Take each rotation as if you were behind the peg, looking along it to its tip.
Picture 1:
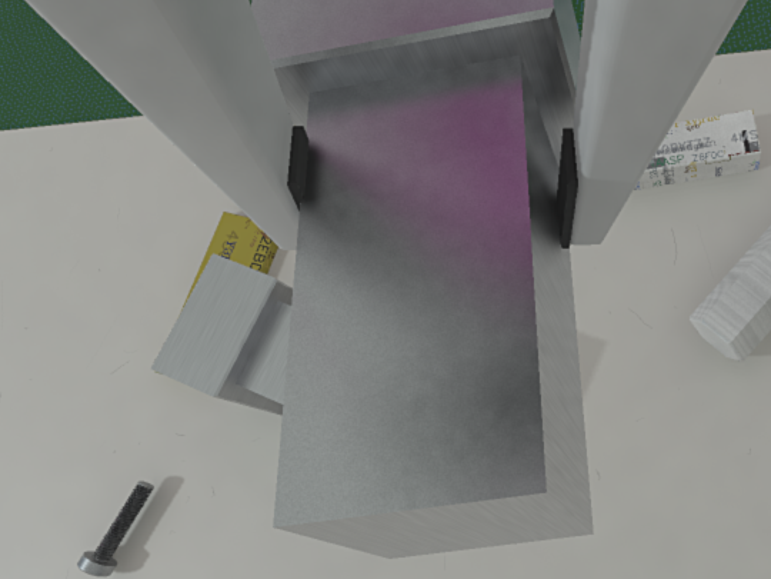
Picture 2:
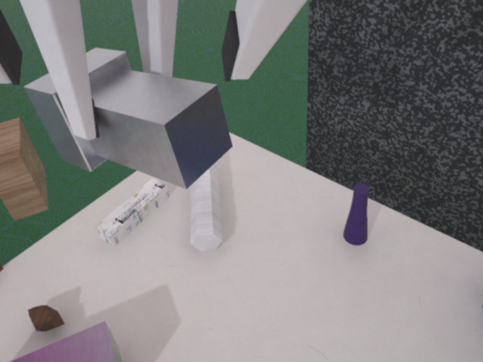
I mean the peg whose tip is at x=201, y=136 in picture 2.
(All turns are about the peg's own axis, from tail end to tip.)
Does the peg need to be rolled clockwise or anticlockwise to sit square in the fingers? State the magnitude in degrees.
15 degrees anticlockwise
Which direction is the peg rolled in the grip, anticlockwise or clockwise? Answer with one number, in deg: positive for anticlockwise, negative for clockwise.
-15
